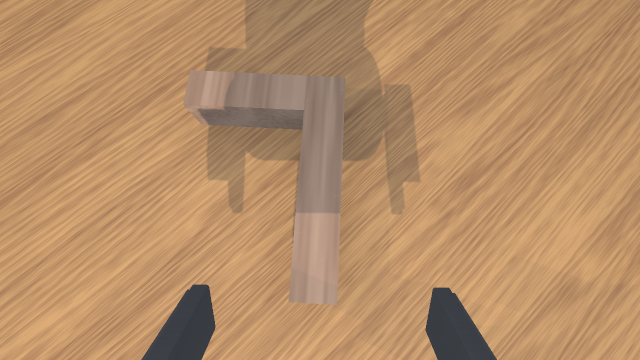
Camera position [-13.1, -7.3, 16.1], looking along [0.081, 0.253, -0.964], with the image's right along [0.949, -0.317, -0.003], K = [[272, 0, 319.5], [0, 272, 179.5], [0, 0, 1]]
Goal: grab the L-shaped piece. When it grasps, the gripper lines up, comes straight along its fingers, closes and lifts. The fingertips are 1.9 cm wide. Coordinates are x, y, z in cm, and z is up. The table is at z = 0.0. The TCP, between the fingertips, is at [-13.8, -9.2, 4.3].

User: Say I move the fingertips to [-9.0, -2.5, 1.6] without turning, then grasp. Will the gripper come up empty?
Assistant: No

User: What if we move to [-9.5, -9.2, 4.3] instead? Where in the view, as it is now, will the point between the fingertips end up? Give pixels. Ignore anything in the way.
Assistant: [419, 272]

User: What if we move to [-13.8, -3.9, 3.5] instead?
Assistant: [285, 190]

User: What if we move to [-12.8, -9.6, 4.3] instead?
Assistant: [347, 309]

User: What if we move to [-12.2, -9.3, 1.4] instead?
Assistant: [351, 288]

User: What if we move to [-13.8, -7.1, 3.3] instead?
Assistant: [306, 256]
